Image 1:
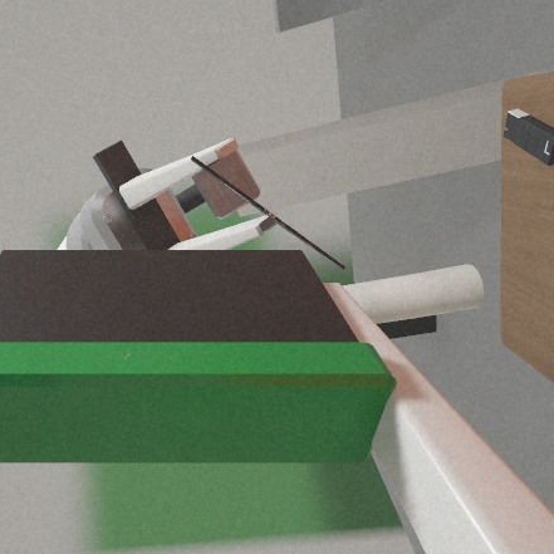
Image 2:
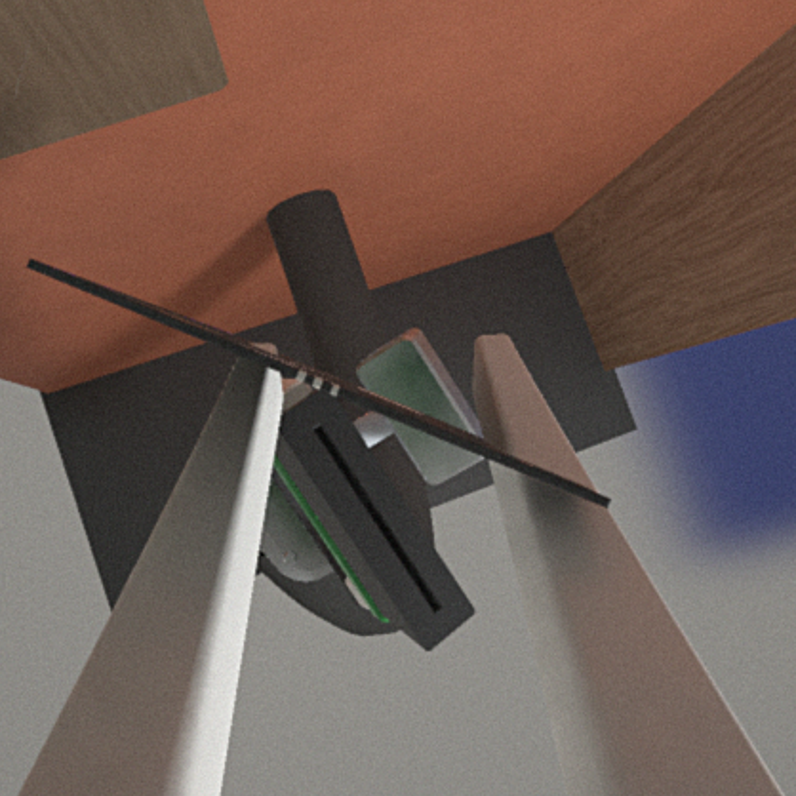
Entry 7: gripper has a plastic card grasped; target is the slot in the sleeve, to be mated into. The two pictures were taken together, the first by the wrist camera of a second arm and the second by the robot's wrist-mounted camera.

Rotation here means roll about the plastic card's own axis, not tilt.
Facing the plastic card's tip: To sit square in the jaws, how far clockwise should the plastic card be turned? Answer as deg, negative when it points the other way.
25

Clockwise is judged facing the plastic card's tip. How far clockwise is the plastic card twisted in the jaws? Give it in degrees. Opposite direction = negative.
-25

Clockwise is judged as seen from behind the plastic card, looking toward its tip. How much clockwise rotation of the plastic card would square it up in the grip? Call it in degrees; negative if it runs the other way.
-25
